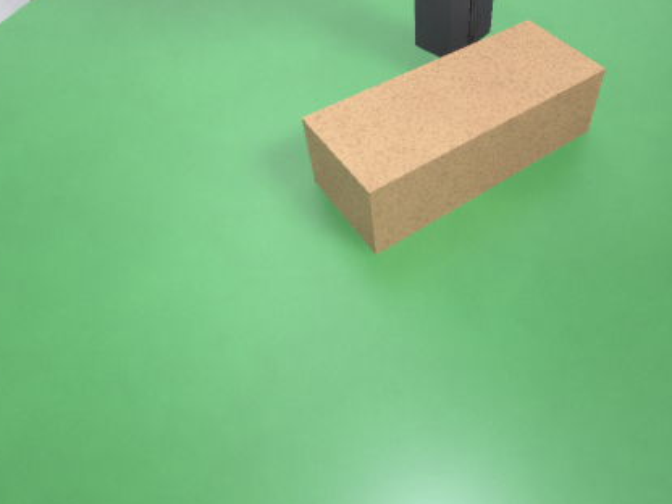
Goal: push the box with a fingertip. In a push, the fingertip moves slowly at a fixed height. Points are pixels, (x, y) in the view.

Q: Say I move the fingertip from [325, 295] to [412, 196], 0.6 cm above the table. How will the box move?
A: It slides along with almost no turn.
